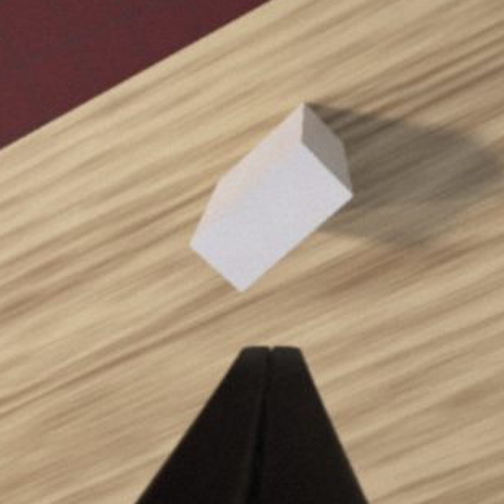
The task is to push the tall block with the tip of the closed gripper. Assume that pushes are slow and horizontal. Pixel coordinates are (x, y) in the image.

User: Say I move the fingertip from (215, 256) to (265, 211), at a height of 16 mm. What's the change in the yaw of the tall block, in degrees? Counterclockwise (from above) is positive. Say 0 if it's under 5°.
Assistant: 26
